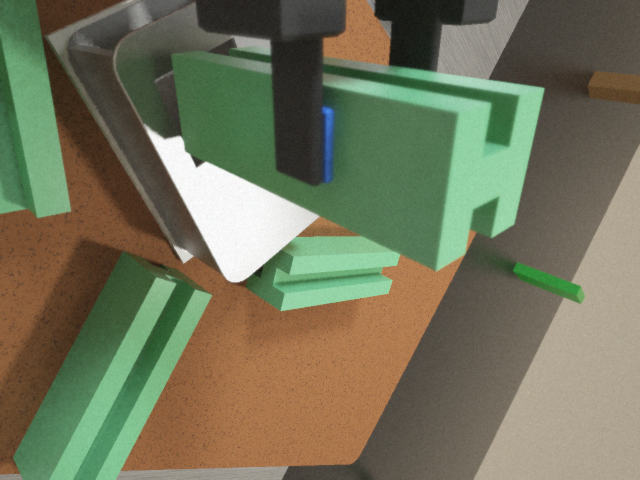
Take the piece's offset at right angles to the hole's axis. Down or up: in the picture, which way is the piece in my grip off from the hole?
up

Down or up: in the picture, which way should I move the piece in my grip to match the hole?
down

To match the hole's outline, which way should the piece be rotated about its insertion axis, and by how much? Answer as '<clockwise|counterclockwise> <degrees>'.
counterclockwise 19

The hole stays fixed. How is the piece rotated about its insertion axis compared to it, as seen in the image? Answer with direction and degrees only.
clockwise 19 degrees

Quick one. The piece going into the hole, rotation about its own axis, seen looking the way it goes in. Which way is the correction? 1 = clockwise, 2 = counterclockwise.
2

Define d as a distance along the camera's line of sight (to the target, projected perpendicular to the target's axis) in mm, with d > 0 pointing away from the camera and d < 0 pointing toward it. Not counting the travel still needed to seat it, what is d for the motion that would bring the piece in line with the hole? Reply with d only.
2.9

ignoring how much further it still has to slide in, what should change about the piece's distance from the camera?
make it farther
